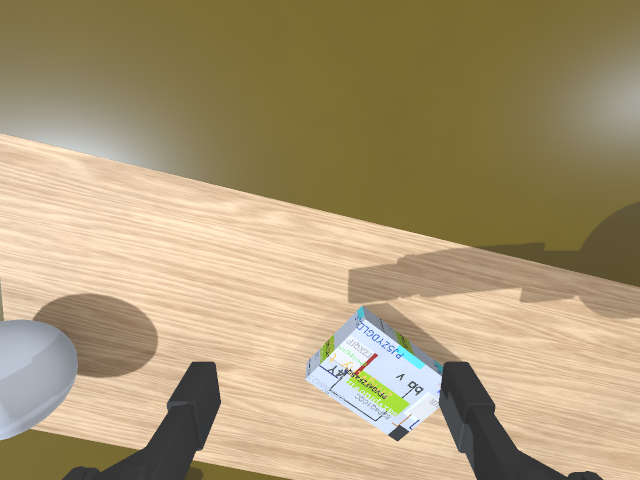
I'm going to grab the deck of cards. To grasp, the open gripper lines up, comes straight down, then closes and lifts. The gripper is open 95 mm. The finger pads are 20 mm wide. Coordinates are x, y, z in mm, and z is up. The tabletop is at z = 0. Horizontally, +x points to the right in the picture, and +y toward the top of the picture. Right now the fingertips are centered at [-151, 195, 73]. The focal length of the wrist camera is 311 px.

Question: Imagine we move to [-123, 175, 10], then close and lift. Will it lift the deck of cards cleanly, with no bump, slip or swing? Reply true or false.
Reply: false

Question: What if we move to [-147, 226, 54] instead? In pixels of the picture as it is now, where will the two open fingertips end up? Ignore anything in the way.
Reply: [234, 297] and [442, 296]

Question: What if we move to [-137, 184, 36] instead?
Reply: [267, 349] and [440, 349]

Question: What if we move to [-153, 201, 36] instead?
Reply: [237, 322] and [414, 321]

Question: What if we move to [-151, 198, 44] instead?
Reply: [236, 337] and [421, 336]

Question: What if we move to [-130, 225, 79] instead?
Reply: [261, 330] and [513, 330]

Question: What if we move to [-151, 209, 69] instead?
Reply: [218, 349] and [441, 349]

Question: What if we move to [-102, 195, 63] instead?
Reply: [333, 368] and [543, 368]

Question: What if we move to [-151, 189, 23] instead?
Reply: [247, 328] and [409, 327]
